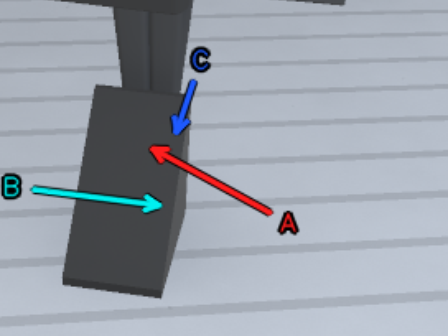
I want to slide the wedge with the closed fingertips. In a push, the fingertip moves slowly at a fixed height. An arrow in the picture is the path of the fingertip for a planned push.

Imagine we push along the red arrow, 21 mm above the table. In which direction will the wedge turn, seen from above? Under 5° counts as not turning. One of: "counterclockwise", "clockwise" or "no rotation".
counterclockwise

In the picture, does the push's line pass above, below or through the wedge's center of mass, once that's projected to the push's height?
Above it

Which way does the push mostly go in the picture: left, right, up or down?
left

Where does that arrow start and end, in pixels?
From (269, 212) to (152, 148)
